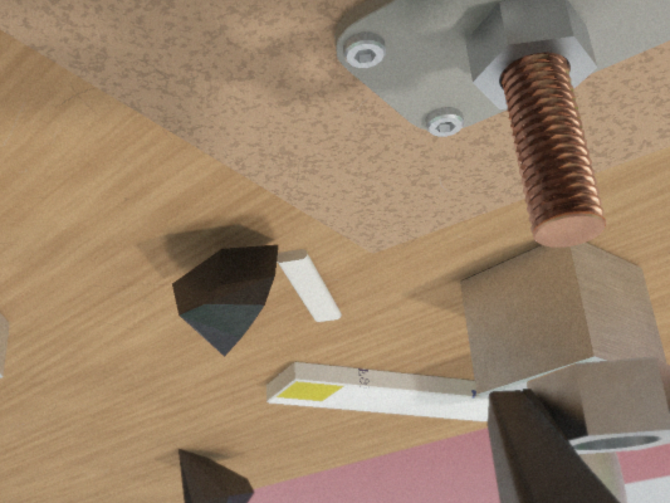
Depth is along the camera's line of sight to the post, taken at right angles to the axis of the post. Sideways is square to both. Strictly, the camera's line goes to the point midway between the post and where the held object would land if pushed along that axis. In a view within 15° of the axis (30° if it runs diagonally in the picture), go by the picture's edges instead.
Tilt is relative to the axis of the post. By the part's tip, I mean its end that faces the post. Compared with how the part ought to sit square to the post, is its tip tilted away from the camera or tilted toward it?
Toward it
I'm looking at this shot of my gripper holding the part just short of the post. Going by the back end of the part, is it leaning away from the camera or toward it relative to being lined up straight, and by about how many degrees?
Away from the camera, 5°
